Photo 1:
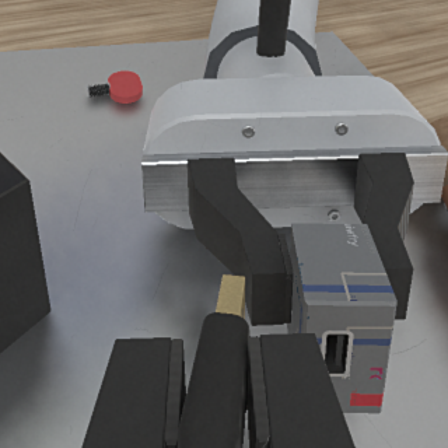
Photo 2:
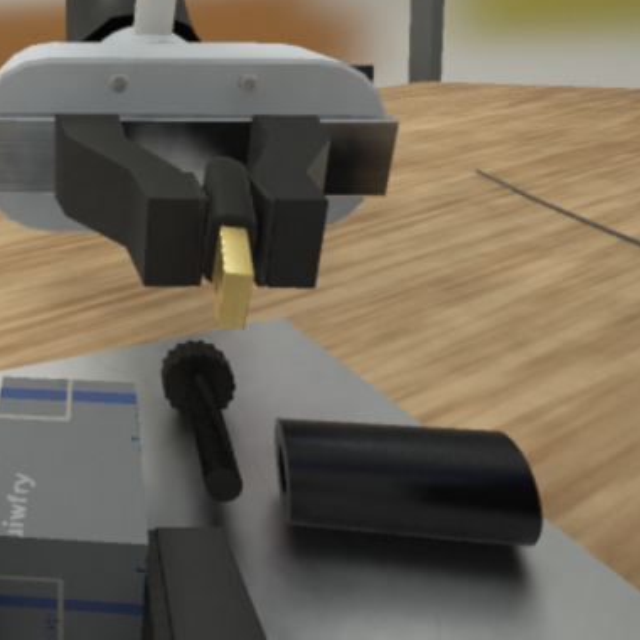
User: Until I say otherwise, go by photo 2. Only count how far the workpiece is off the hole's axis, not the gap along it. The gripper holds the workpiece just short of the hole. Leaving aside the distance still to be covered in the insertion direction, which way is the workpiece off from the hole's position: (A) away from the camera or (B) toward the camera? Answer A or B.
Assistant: B
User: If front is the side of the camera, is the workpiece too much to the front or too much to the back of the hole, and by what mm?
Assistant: Too much to the front, 20.1 mm.
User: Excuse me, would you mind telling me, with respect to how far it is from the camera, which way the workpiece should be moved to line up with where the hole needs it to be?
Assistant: Farther from the camera
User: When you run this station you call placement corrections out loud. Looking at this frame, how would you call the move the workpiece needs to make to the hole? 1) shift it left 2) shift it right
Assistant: 1
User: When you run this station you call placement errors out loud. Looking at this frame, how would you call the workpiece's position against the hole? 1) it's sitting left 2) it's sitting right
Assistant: 2
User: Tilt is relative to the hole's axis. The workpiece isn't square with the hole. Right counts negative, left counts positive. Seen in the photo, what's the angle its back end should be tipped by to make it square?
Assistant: 8°
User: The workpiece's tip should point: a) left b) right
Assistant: b
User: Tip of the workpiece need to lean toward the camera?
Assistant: Yes
